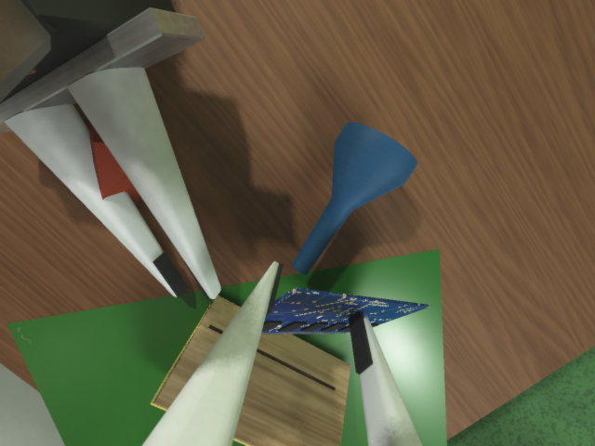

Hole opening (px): [275, 359]
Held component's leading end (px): [301, 332]
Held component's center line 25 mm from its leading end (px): [332, 319]
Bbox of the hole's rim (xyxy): [211, 325, 333, 389]
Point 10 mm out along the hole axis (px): [281, 356]
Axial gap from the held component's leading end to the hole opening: 0.0283 m
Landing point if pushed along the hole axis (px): [281, 342]
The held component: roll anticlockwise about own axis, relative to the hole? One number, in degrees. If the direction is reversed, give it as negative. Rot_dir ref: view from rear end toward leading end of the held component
27
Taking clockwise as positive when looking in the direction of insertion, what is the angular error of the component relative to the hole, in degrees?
-27°
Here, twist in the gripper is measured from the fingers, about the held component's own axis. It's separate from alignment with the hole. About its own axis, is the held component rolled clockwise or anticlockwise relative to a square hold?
Anticlockwise
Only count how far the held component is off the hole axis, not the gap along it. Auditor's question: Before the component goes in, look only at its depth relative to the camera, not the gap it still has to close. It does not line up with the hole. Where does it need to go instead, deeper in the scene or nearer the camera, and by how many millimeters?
Nearer the camera, 7.1 mm
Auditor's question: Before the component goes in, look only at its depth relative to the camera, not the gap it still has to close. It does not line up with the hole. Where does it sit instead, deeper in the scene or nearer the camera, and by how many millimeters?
Deeper in the scene, 7.1 mm
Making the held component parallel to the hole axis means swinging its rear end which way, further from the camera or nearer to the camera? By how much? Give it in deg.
Nearer, 11°
